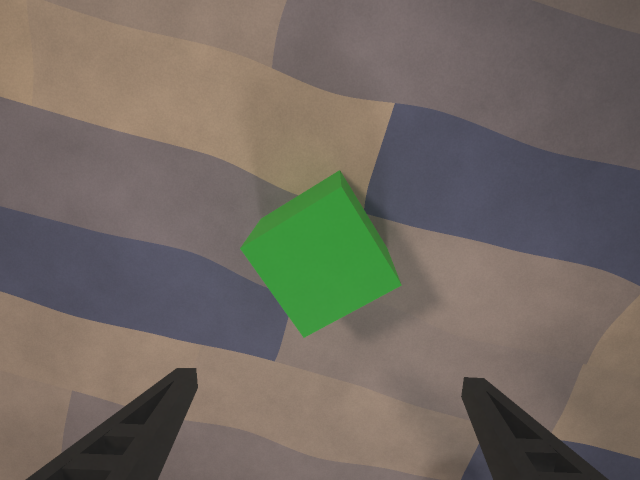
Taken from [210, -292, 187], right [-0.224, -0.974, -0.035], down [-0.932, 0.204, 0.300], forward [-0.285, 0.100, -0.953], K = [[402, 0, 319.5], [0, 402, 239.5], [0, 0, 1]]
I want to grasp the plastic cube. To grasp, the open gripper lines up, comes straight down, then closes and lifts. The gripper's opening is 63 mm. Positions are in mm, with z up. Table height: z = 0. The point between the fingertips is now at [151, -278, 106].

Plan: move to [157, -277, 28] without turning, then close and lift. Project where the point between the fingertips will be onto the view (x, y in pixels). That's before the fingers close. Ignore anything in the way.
[325, 252]

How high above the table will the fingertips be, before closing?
28 mm

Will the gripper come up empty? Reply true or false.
false

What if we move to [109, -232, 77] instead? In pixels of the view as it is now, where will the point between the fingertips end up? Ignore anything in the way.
[227, 452]

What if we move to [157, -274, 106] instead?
[306, 365]

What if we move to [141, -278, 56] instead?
[336, 318]

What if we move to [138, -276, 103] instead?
[333, 416]

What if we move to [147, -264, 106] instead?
[277, 405]

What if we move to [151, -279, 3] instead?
[335, 245]

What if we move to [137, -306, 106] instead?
[457, 411]

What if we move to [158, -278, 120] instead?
[320, 399]
